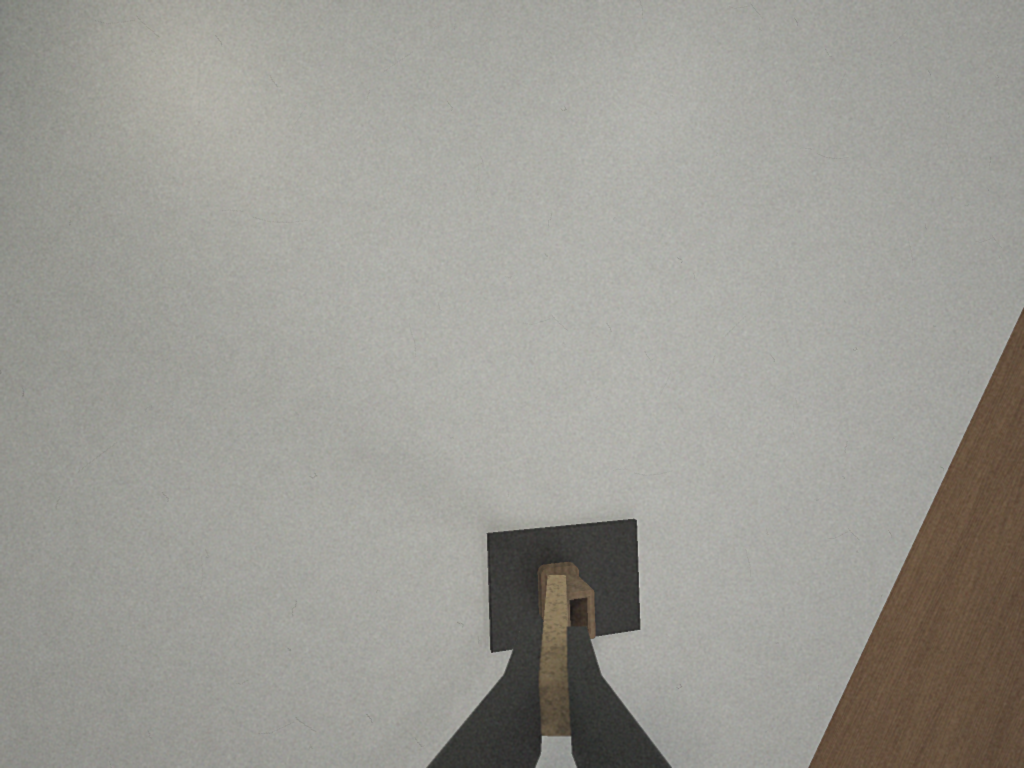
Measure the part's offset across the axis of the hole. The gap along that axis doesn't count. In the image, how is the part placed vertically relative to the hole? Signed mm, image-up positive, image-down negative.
+10.6 mm

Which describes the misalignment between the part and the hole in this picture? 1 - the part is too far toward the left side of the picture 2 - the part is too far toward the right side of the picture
1

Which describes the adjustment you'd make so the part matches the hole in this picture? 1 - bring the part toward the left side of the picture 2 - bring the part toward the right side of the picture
2

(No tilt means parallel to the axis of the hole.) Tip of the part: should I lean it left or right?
Left.

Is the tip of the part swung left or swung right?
It's swung right.
